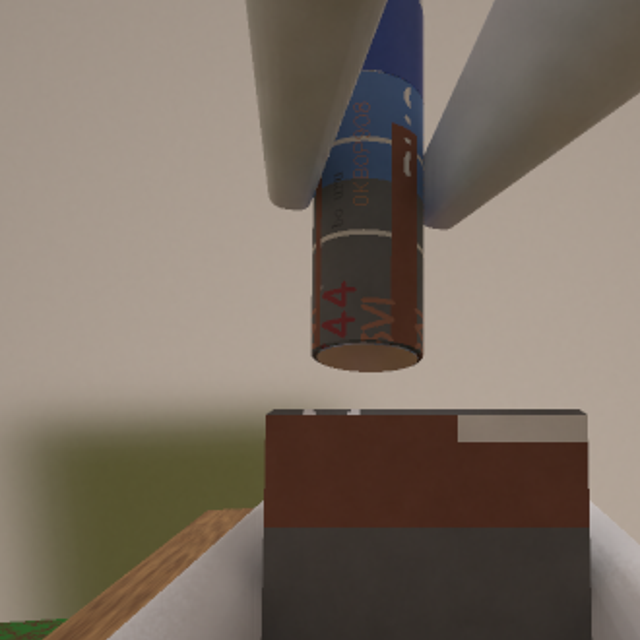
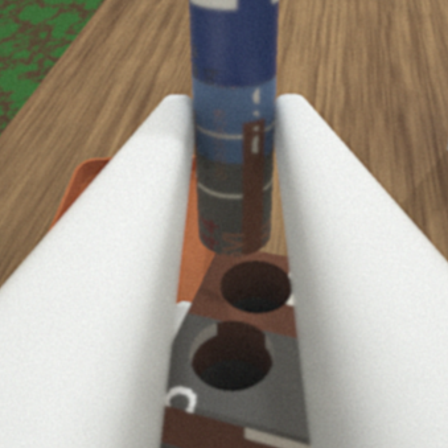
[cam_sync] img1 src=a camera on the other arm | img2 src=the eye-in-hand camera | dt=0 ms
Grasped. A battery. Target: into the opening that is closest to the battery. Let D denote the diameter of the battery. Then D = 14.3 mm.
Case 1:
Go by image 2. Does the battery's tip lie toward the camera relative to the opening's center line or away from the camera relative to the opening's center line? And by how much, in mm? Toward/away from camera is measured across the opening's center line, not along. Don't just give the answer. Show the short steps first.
Image 2: tip at [234, 233], opening at [256, 285]
Image 1: tip at [367, 359], opening at [402, 458]
Let g be the gap along the axis, d the offset away from image 2's camera, and s the offset to the right in image 2
s ≈ -4.4 mm
In image 2 it looks 9.6 mm out along the axis: 0.72 g + 0.69 d + 0.02 s = 9.6
In image 1 it looks 12.6 mm out along the axis: 0.99 g - 0.15 d - 0.04 s = 12.6
Solving: g = 12.7 mm, d = 0.8 mm
Final answer: Away, 0.8 mm
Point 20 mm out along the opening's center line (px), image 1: [402, 304]
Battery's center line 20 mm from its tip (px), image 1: [368, 209]
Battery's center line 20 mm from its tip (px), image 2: [234, 144]
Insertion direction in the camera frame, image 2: [0.00, 0.90, 0.44]
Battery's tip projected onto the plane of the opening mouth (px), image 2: [234, 282]
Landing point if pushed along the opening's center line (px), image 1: [366, 457]
